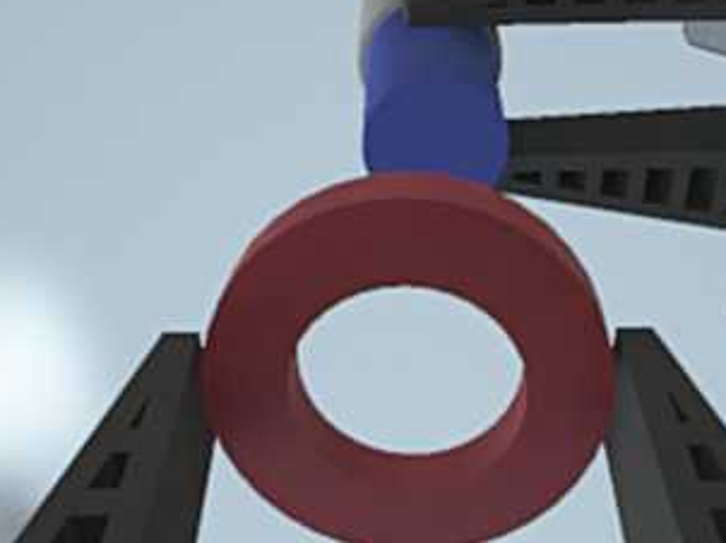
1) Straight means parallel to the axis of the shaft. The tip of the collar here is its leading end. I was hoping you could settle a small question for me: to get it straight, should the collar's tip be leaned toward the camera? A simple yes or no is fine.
Yes

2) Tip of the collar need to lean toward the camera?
Yes

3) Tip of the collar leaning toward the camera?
No

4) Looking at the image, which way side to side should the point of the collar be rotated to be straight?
Left

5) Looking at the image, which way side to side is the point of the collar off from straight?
Right

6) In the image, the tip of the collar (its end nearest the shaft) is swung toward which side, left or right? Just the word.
right

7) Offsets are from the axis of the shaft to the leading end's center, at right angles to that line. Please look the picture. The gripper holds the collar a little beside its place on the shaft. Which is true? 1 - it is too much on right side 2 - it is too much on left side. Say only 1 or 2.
2

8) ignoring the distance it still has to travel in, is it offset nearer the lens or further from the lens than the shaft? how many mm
nearer the lens, 2 mm

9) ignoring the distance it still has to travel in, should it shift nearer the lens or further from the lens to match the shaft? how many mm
further from the lens, 2 mm
